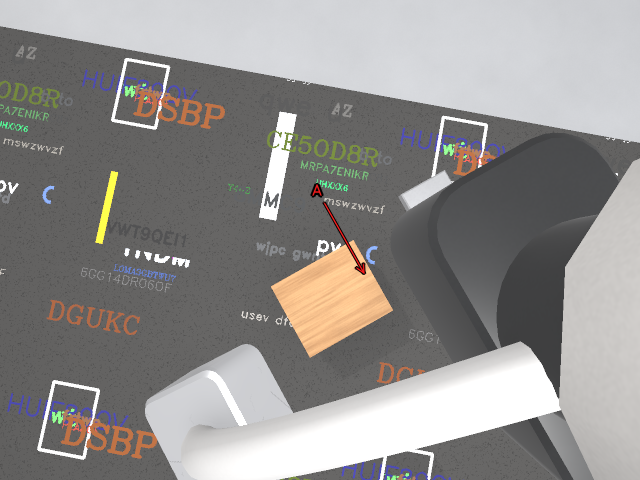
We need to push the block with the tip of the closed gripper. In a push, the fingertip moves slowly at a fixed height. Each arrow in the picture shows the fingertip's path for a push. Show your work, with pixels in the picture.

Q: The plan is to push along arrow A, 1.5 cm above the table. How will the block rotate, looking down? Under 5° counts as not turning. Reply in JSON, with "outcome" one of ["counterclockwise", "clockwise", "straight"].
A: Center of mass: (331, 296)
Path: (324, 202) to (363, 272)
Looking along the push, its line passes 2.5 cm left of the center of mass.
Pushing on the left turns it clockwise.
Answer: {"outcome": "clockwise"}
